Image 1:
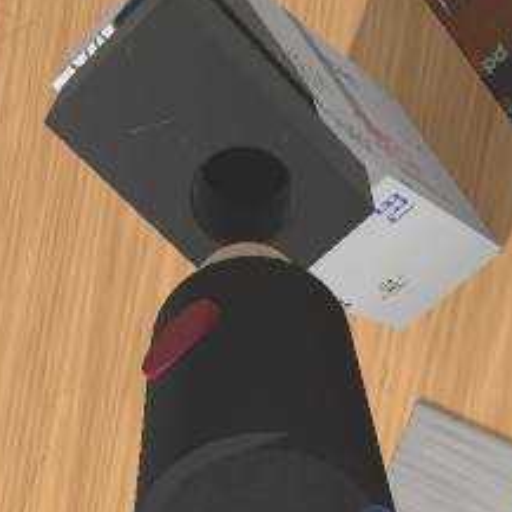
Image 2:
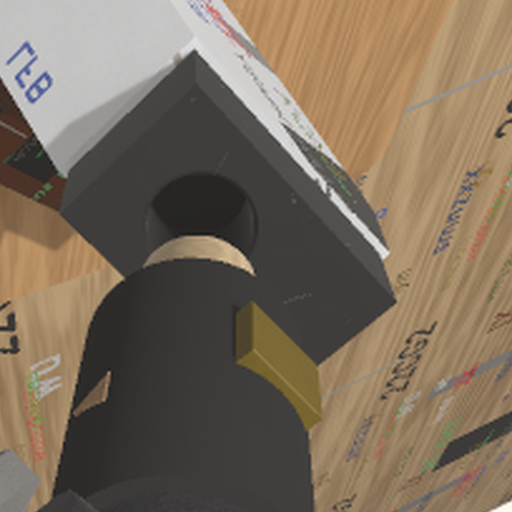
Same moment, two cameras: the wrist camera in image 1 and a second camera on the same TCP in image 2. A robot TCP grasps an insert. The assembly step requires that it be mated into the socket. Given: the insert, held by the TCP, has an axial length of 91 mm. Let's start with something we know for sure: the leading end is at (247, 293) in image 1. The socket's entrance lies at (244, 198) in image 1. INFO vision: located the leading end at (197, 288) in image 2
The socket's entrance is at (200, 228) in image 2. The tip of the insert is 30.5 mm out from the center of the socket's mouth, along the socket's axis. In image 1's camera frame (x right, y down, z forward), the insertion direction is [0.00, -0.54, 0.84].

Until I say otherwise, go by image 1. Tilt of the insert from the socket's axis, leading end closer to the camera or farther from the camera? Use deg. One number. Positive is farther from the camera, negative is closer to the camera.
+2
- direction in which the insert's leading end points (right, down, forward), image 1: [-0.05, -0.51, 0.86]
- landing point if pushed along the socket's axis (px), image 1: (249, 215)
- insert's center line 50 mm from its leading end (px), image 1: (260, 472)
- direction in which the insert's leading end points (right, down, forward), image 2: [0.04, -0.57, 0.82]
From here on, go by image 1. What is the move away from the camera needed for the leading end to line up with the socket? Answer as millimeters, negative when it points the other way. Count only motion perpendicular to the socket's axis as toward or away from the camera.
-3.0
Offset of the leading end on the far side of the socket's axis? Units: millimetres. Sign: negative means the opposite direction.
+3.0
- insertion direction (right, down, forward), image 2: [0.00, -0.54, 0.84]
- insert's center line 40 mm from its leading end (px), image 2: (187, 449)
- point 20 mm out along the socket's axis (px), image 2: (202, 278)
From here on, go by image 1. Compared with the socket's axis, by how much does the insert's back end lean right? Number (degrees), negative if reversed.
+2
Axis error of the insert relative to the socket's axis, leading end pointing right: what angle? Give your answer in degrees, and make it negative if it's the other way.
-2
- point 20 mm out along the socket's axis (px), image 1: (242, 245)
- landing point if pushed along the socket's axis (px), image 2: (194, 210)
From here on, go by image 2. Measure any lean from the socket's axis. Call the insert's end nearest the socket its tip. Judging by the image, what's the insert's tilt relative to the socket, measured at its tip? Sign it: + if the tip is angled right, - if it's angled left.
3°
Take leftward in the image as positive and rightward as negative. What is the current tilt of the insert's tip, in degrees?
-3°
